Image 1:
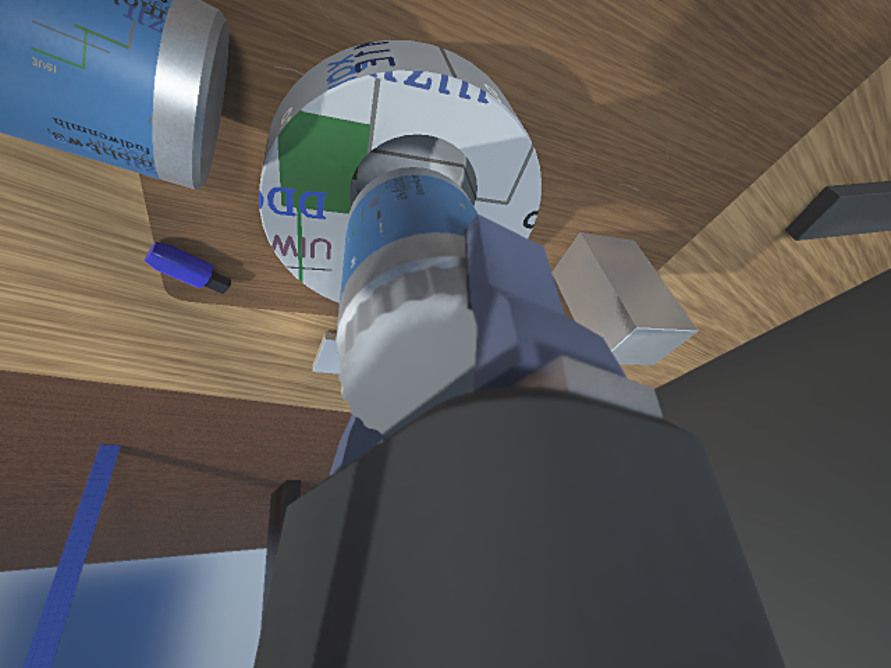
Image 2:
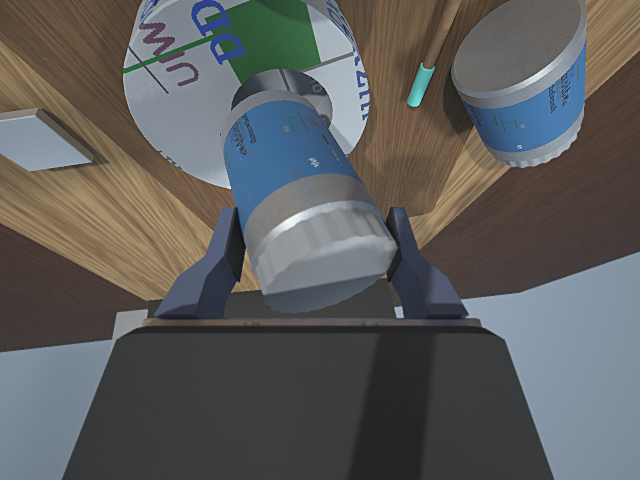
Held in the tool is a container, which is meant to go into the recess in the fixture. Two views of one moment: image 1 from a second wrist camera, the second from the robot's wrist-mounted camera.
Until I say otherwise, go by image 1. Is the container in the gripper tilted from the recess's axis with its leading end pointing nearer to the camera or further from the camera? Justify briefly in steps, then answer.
If it were straight, the container would be seen about 40° from end-on
It's seen about 25° from end-on
Its tail end leans 40 - 25 = 15° nearer to the camera, so its leading end points further from the camera
Answer: Further
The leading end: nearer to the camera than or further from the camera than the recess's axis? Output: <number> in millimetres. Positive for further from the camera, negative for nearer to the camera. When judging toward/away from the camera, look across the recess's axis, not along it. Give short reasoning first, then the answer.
Image 1: leading end at (413, 233), recess at (415, 198)
Image 2: leading end at (273, 140), recess at (283, 118)
Let g be the gap along the axis, d the offset away from image 1's camera, and s the offset to the right in image 1
s ≈ -4.3 mm
In image 1 it looks 14.0 mm out along the axis: 0.58 g + 0.82 d + 0.02 s = 14.0
In image 2 it looks -6.7 mm across the axis (right is positive): -0.78 d + 0.62 s = -6.7
Solving: g = 17.0 mm, d = 5.2 mm
Answer: +5.2
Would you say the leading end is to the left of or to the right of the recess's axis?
Left
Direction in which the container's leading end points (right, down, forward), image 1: [-0.16, -0.62, 0.76]
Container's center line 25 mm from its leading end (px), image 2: (285, 168)
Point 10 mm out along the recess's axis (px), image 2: (284, 130)
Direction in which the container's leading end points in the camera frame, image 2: [-0.34, -0.78, 0.53]
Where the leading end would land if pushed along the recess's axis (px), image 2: (271, 118)
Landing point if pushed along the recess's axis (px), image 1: (408, 210)
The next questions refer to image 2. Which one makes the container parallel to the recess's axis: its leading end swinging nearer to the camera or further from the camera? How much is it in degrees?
Nearer, 9°
